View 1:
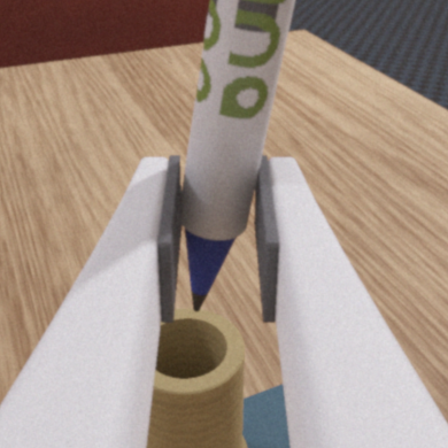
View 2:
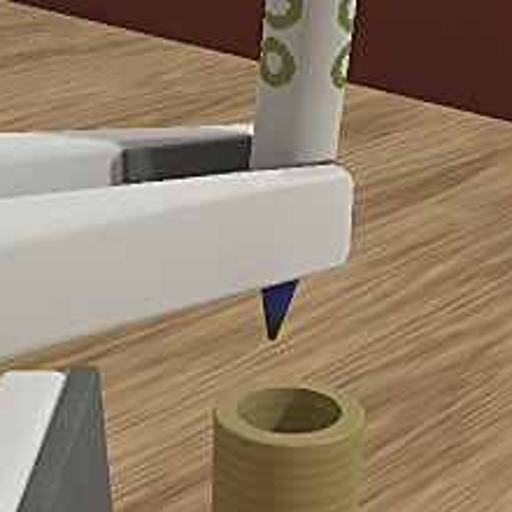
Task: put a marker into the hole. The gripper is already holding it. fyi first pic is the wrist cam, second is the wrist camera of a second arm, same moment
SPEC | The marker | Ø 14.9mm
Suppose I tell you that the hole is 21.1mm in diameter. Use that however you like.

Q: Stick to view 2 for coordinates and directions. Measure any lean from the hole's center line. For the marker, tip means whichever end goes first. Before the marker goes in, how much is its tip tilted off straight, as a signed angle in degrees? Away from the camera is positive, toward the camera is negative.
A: +8°
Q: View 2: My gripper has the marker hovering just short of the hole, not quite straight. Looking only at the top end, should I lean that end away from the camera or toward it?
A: Away from the camera.
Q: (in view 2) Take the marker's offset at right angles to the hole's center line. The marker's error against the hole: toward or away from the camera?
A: Toward
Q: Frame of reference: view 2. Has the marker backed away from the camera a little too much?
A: No
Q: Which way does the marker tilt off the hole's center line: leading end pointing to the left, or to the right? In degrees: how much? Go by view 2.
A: left, 4°
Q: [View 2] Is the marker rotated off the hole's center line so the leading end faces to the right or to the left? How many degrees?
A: left, 4°
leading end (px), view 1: [196, 309]
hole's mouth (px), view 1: [185, 346]
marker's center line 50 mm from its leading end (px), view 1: [231, 116]
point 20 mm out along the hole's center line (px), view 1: [183, 284]
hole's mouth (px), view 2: [289, 409]
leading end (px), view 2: [271, 338]
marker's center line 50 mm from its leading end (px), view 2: [300, 94]
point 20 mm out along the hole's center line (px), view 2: [292, 316]
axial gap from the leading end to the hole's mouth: 17.8 mm
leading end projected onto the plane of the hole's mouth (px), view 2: [269, 422]
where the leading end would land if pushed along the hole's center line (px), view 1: [197, 365]
